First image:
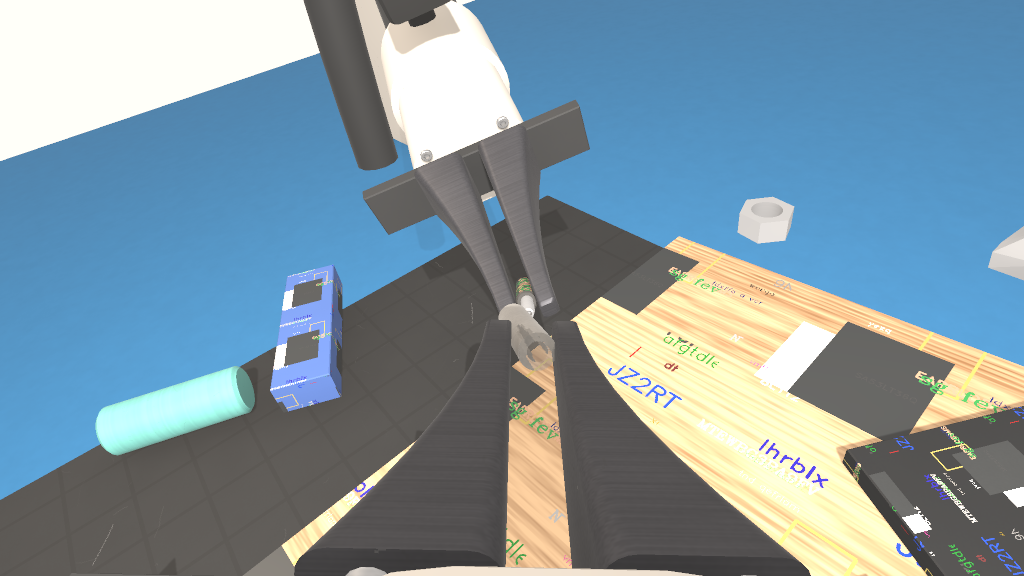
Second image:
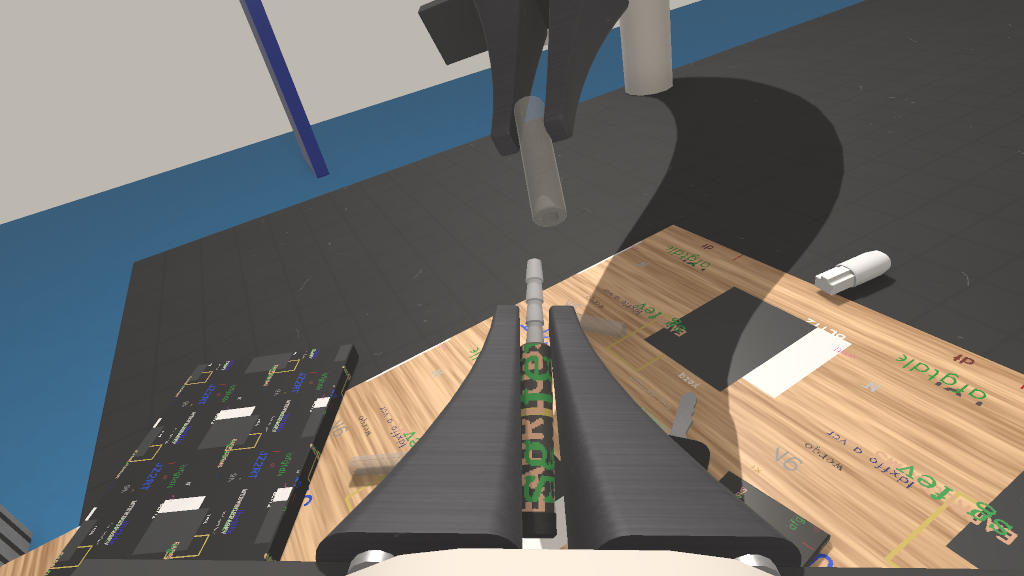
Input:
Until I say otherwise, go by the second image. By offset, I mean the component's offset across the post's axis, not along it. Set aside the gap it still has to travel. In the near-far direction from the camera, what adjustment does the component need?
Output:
Move it farther from the camera.
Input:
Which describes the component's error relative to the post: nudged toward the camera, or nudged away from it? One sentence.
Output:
It's nudged toward the camera.
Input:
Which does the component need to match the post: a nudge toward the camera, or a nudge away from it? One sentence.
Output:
It needs a nudge away from the camera.
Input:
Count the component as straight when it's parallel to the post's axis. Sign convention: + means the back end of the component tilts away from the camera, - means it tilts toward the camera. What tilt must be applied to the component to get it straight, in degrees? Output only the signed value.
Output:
-2.5
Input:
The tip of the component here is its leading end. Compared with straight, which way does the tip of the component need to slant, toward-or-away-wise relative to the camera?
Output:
Away from the camera
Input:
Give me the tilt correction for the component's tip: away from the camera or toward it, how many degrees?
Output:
Away from the camera, 2.5°
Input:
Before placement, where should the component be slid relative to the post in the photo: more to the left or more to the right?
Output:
It should be slid more to the left.
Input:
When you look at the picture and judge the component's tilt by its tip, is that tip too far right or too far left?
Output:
The tip is too far right.
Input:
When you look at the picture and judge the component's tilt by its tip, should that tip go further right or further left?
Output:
The tip should go further left.
